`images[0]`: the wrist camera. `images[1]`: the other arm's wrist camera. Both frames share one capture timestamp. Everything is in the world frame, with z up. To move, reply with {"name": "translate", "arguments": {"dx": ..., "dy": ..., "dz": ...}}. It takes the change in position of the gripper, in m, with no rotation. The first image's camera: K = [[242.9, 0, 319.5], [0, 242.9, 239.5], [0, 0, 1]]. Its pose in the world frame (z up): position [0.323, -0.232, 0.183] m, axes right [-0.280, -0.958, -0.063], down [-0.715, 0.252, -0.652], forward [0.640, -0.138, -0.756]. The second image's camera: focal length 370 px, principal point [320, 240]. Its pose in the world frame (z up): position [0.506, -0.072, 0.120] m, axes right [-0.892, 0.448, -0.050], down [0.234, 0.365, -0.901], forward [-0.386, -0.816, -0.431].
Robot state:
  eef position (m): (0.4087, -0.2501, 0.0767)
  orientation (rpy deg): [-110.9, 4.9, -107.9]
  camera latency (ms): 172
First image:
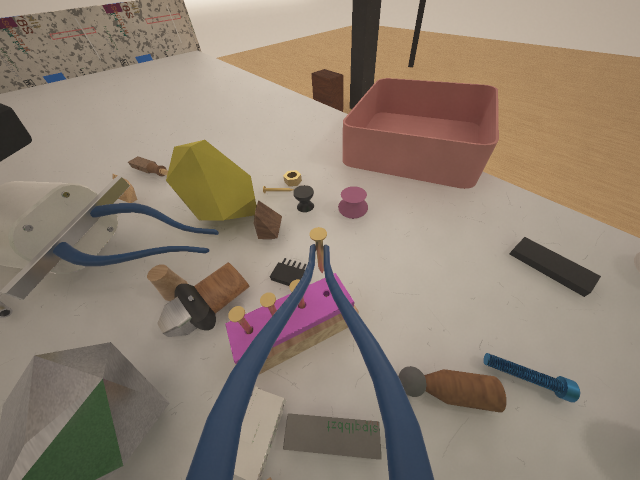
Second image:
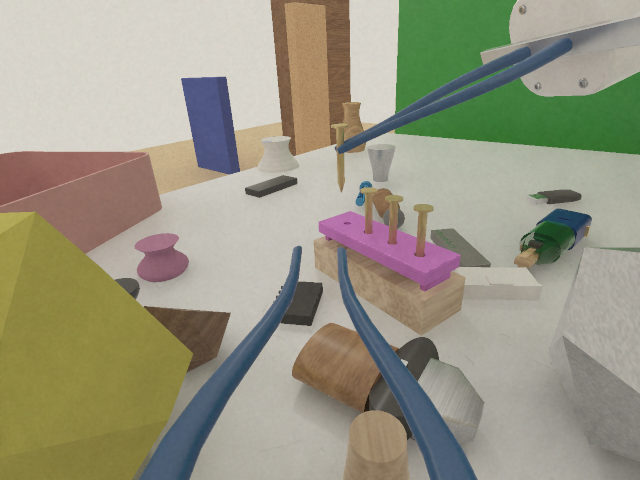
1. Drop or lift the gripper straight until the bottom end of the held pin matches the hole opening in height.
{"name": "translate", "arguments": {"dx": 0.0000, "dy": 0.0000, "dz": -0.0198}}
